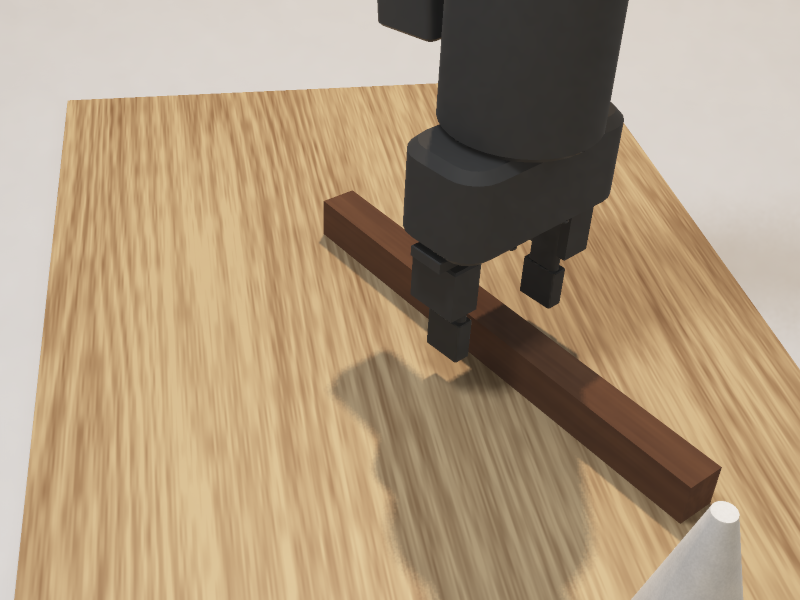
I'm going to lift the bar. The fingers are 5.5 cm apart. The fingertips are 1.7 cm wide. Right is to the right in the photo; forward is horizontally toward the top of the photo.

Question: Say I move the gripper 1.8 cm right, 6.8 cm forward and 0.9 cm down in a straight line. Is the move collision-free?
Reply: No.
